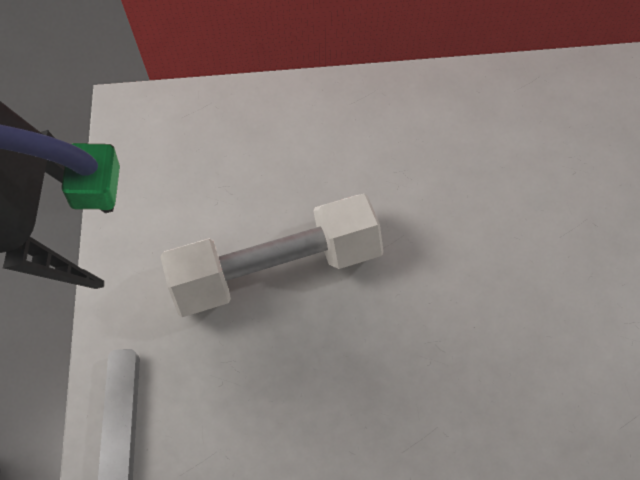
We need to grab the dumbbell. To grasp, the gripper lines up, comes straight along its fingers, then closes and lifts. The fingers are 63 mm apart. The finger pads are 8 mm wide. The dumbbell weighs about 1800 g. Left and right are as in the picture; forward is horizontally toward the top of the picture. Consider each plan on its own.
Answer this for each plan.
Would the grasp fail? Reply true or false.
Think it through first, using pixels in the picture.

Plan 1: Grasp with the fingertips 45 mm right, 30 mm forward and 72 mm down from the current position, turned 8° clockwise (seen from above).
Open fingertips: (174, 283) and (187, 223)
Their height above the table: 32 mm
Way in: a finger hits the dumbbell at (165, 273).
Answer: true

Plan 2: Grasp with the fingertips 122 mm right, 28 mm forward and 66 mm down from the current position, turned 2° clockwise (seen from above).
Open fingertips: (263, 221) and (261, 282)
Their height above the table: 38 mm
Way in: clear.
The fingers overlap it by 6 mm from their tips.
They meet a corner or a slope.
That's too steep for friction to hold.
Answer: true
